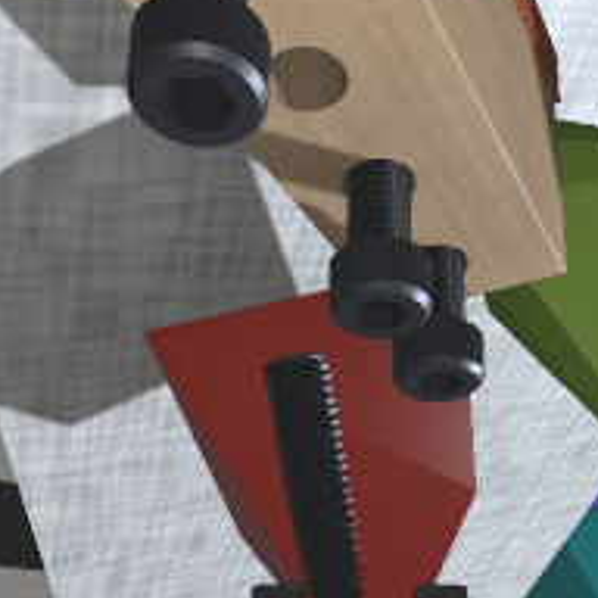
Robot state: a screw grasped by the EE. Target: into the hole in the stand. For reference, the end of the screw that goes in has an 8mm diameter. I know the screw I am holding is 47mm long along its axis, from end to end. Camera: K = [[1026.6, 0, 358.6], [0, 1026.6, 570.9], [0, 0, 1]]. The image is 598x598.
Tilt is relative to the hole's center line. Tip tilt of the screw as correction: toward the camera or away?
As correction, the tip should be tilted 14° away from the camera.
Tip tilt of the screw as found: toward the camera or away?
As found, the tip is tilted 14° toward the camera.
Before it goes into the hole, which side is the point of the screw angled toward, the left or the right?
It's angled toward the left.
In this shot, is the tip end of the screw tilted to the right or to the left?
It's tilted to the left.
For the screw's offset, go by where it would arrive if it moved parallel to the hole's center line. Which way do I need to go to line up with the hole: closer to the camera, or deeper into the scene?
Closer to the camera.
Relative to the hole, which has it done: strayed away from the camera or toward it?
away
